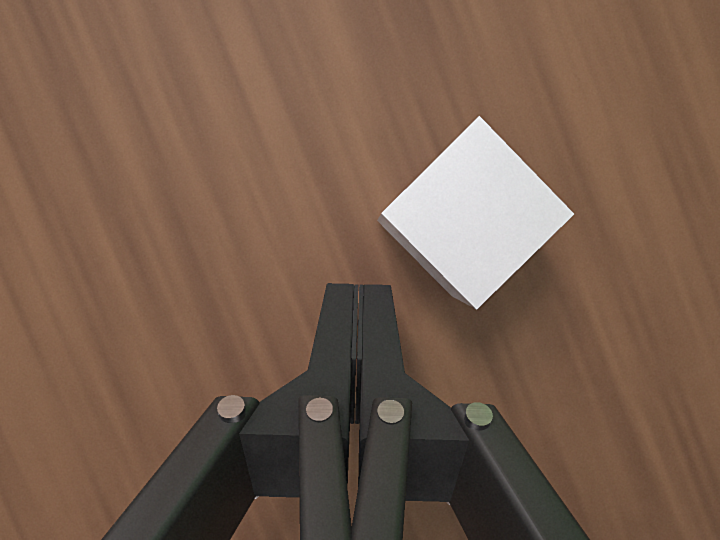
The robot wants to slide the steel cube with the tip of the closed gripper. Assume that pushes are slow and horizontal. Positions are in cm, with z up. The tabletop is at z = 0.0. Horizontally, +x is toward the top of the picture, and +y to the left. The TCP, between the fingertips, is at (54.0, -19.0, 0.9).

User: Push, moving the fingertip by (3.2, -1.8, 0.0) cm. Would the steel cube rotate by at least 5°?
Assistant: Yes

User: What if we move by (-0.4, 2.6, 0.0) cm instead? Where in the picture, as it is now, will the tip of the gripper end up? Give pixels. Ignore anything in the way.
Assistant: (251, 335)

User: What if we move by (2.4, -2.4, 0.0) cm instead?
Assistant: (455, 219)

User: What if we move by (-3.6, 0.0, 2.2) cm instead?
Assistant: (357, 515)
